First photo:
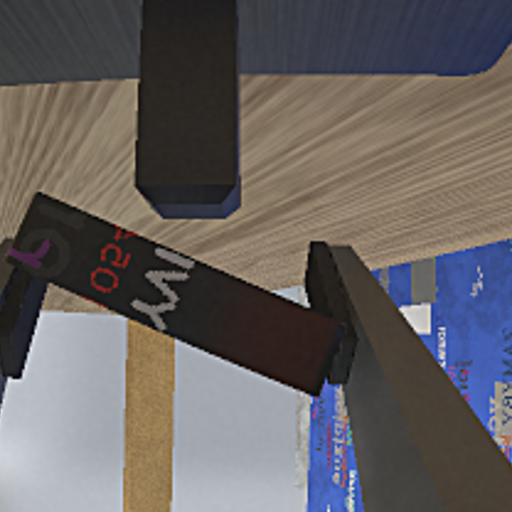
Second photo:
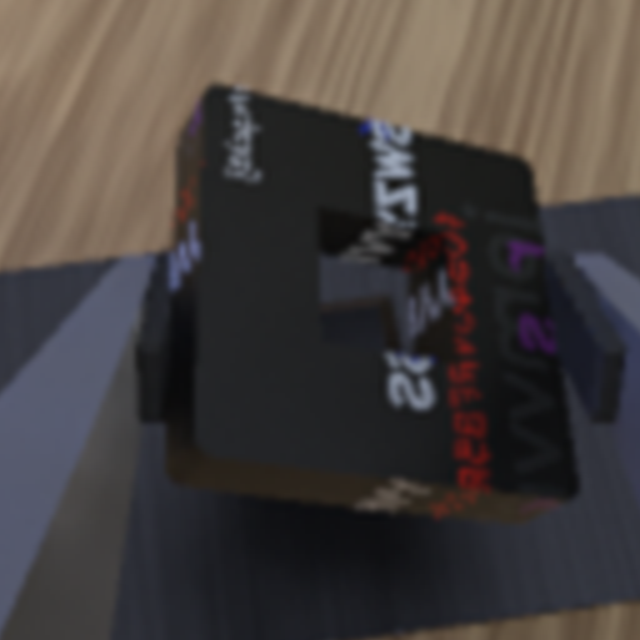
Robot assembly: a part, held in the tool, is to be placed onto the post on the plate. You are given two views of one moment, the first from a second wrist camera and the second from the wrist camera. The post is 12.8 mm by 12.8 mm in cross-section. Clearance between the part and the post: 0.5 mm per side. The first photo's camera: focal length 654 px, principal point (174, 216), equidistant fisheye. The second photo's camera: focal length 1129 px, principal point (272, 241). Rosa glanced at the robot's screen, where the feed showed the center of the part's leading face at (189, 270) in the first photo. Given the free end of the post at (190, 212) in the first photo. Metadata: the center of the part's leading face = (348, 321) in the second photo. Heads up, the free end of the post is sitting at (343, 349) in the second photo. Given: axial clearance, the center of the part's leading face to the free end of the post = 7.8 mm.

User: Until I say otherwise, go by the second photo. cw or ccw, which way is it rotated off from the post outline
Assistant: cw

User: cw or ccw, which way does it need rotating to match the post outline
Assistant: ccw

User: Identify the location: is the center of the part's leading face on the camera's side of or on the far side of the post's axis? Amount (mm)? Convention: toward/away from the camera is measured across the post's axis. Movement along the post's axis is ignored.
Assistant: camera's side, 0.2 mm

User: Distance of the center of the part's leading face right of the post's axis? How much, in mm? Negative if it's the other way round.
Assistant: 0.1

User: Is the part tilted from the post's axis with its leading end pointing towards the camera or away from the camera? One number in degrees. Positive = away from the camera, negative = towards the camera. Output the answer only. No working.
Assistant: -7
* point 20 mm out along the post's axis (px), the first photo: (187, 364)
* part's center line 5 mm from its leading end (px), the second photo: (371, 300)
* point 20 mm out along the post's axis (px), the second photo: (356, 265)
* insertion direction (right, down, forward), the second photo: [0.00, 0.45, 0.89]
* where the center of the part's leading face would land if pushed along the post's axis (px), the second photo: (344, 351)
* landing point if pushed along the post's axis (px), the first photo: (190, 211)
